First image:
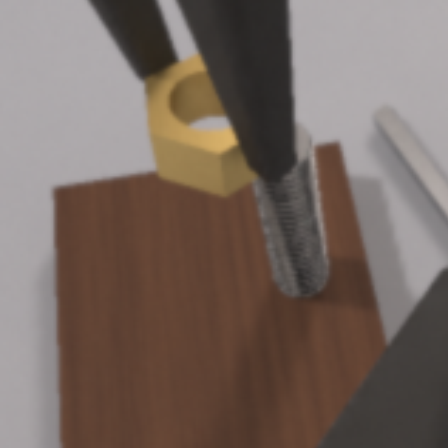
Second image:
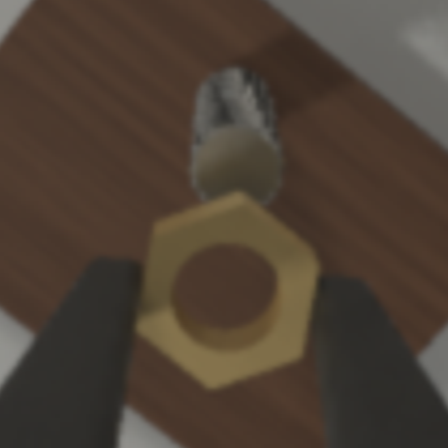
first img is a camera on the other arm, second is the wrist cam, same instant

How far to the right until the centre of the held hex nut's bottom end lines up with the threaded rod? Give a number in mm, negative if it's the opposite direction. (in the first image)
9.9

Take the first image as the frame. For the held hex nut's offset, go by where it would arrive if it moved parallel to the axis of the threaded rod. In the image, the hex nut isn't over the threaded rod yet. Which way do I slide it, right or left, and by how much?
Right, 9.9 mm

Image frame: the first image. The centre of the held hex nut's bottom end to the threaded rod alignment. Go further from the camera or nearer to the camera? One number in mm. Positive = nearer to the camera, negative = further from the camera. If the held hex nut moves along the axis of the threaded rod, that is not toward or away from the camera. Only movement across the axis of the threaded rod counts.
-5.8

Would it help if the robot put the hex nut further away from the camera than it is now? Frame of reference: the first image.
Yes

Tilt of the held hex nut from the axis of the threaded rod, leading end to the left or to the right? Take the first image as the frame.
Left
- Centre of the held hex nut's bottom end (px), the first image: (217, 145)
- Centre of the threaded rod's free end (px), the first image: (278, 142)
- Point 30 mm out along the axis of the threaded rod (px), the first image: (256, 13)
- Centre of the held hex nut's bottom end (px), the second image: (225, 279)
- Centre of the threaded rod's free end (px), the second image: (237, 170)
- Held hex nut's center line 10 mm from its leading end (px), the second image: (226, 297)
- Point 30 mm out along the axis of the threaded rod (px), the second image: (241, 236)
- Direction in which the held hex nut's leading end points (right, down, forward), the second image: [0.08, -0.20, 0.98]
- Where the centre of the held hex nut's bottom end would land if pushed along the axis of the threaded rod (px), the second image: (225, 256)
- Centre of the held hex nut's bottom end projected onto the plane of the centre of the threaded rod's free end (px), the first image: (227, 179)

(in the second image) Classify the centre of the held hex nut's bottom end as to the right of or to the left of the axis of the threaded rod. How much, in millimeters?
Left, 1.9 mm

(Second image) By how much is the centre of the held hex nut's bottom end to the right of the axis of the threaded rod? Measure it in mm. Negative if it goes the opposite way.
-1.9
